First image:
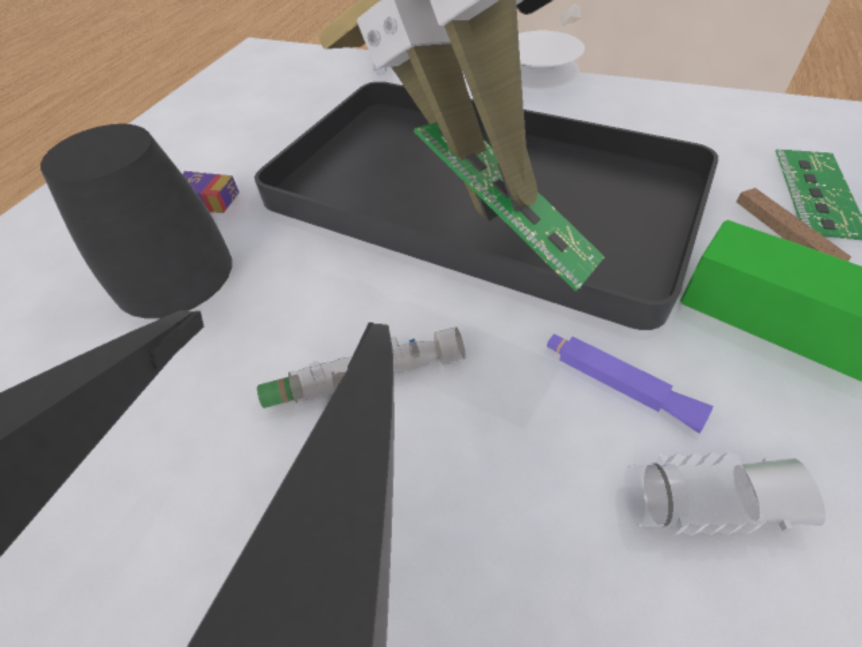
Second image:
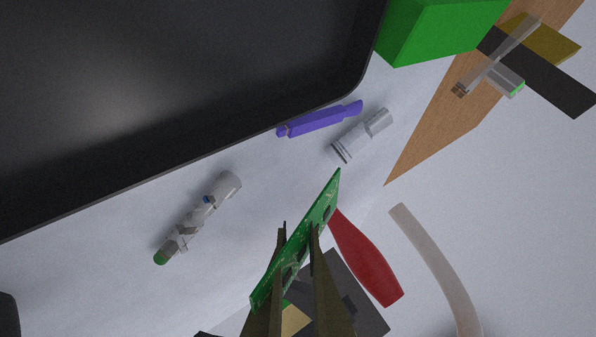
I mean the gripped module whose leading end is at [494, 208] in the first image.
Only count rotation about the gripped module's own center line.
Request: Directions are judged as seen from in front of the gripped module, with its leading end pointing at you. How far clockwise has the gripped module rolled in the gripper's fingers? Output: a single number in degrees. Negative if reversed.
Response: -29
